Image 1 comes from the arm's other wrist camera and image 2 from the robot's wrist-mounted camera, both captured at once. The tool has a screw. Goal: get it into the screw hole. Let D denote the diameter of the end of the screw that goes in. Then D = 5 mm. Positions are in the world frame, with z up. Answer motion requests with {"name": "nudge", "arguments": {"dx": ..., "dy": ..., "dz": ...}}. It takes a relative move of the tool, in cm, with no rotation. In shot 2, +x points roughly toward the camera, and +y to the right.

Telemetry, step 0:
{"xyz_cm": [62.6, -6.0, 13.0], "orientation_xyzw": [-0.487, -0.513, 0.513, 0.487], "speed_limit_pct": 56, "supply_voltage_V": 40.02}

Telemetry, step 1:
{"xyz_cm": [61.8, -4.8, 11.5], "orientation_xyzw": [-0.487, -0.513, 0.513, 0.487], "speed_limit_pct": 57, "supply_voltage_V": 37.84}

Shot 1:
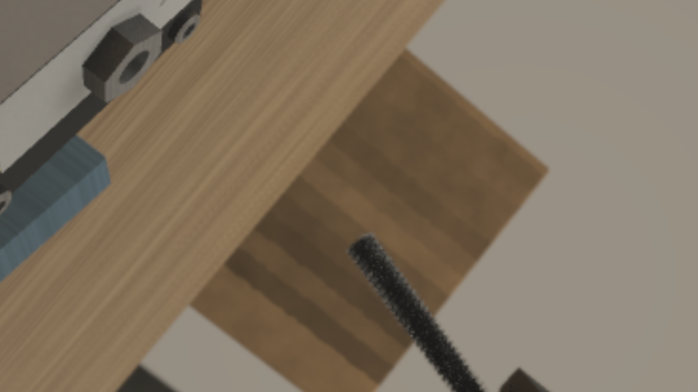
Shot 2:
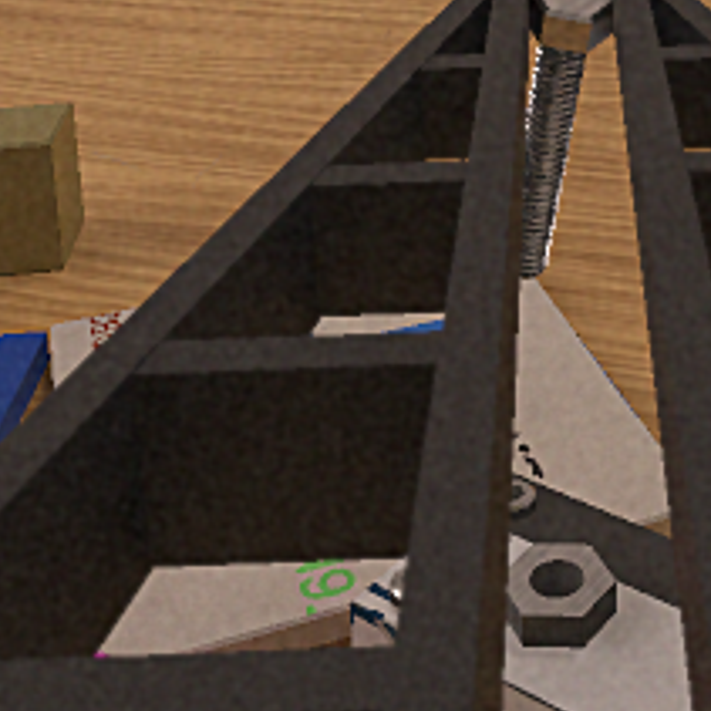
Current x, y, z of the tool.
[61.8, -4.8, 11.5]
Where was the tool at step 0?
[62.6, -6.0, 13.0]
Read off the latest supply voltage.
37.84 V
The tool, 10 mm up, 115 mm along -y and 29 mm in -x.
{"name": "nudge", "arguments": {"dx": -2.9, "dy": -11.5, "dz": 1.0}}
